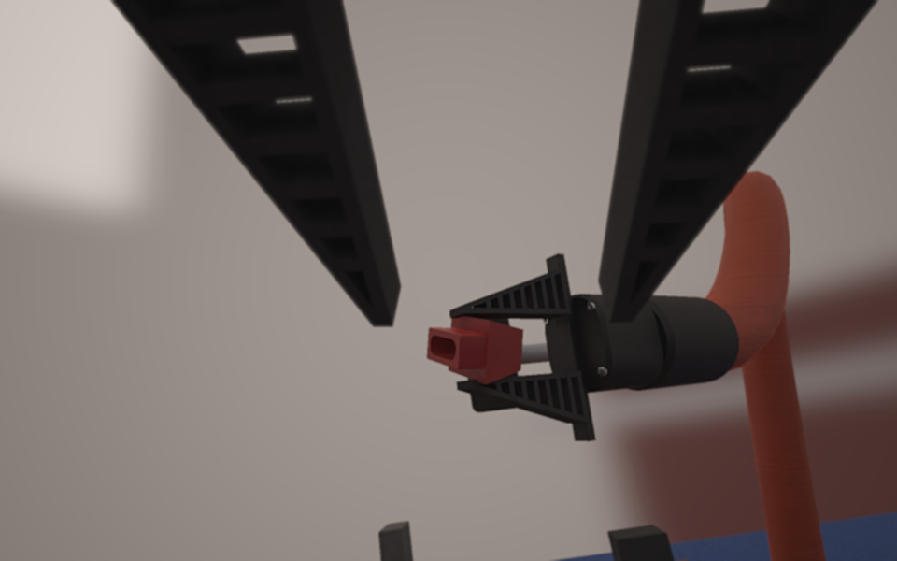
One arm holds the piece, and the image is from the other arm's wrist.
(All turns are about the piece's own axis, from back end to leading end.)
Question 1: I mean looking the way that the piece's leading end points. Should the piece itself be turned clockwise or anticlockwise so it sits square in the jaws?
Clockwise
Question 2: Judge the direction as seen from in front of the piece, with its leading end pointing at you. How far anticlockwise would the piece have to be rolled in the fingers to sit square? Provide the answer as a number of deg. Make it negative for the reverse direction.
17
